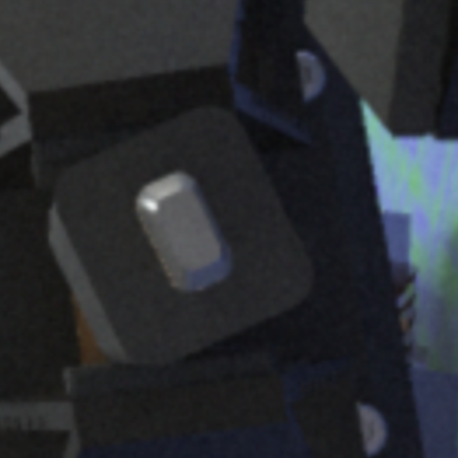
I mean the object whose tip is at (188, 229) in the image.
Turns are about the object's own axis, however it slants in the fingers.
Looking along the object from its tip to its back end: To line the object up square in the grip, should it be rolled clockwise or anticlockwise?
clockwise

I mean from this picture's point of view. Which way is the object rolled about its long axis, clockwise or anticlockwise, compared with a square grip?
anticlockwise
